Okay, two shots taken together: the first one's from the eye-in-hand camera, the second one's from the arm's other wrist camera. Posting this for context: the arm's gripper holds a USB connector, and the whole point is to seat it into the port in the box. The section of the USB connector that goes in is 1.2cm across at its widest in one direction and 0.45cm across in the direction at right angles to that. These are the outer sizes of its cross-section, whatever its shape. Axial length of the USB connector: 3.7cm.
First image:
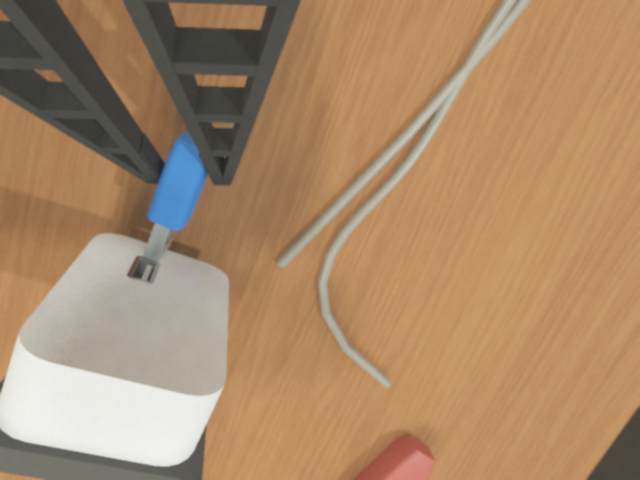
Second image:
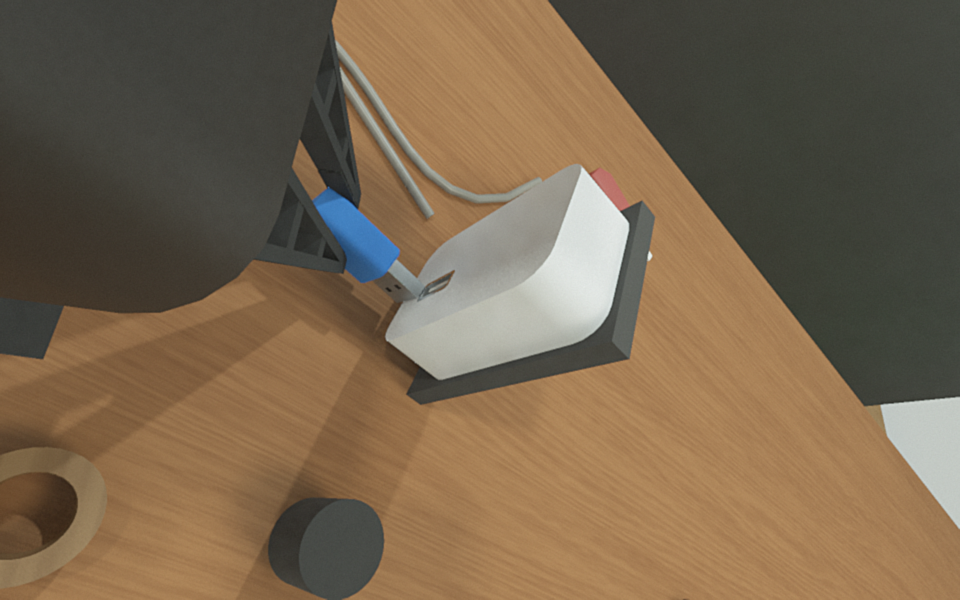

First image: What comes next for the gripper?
Tilt the USB connector's rear end 3.7° farther from the camera, pivoting on its tip. Roll it 8.4° counterclockwise, as seen from its rear end. Move the USB connector 1.4 mm left and 12.5 mm closer to the camera. Then push it straight in.

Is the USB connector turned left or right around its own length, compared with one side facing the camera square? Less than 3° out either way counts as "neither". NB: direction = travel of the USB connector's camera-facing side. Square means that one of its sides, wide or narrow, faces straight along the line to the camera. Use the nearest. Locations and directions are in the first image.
left
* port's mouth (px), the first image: (144, 269)
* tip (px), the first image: (156, 251)
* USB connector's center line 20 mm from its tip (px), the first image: (178, 194)
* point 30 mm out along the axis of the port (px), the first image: (181, 171)
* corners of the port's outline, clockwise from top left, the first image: (139, 257), (157, 262), (149, 282), (130, 276)
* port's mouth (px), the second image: (435, 286)
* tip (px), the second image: (411, 295)
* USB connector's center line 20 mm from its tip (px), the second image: (359, 248)
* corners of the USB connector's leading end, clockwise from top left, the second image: (404, 292), (426, 286), (418, 298), (396, 303)
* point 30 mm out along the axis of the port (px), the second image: (348, 210)
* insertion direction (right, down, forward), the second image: [0.69, 0.62, 0.38]
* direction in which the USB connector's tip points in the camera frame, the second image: [0.64, 0.64, 0.42]
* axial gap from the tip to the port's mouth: 0.5 mm
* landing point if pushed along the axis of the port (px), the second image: (412, 296)
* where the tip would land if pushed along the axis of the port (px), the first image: (156, 252)

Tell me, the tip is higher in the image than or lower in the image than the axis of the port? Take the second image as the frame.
lower

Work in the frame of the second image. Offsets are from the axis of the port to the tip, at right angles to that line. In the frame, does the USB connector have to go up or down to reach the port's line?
It has to go up in the frame.
